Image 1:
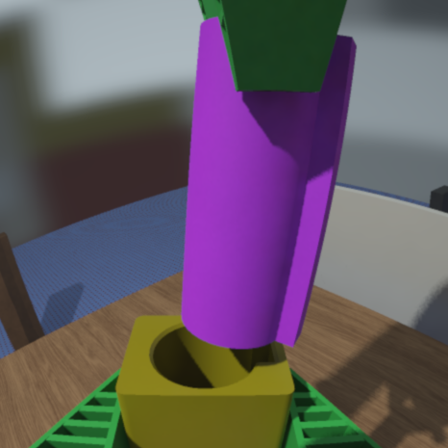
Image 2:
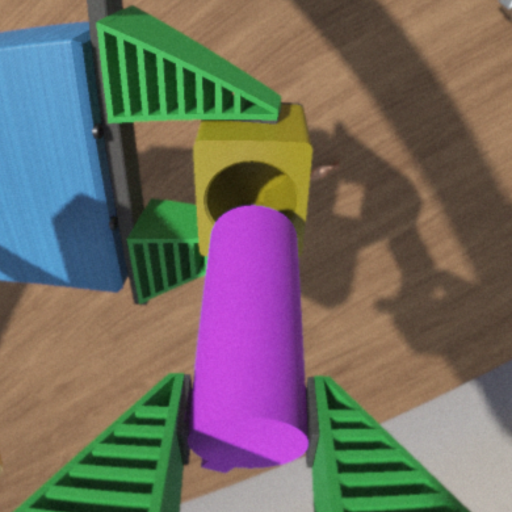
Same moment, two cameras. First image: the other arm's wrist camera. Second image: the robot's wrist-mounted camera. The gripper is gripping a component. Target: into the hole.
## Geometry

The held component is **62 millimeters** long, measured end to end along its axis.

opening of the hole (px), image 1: (205, 349)
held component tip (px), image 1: (233, 316)
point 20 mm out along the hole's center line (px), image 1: (204, 275)
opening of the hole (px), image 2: (251, 203)
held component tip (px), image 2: (253, 240)
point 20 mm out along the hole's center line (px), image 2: (250, 245)
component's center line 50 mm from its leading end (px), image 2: (249, 396)
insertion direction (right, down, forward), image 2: [0.00, -0.71, 0.71]
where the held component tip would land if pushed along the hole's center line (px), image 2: (254, 222)
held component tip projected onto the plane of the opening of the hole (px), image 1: (231, 347)

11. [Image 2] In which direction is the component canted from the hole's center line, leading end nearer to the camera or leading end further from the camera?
nearer

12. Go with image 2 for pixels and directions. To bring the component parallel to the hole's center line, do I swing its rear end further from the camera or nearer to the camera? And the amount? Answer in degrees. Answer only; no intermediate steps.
nearer, 4°

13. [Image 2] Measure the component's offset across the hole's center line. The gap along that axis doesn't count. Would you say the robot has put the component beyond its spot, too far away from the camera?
Yes

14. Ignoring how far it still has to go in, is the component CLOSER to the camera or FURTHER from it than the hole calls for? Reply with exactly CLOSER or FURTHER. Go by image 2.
FURTHER

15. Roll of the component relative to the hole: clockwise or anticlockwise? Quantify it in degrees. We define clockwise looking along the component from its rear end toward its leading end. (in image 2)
clockwise, 29°

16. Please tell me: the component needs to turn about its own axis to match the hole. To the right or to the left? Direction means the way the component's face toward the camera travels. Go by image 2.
left

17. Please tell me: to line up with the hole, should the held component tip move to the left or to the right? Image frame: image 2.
left

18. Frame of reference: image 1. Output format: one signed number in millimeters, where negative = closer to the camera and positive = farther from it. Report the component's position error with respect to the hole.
1.1

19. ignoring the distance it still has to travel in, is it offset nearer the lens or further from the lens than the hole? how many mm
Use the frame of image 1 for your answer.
further from the lens, 1.1 mm
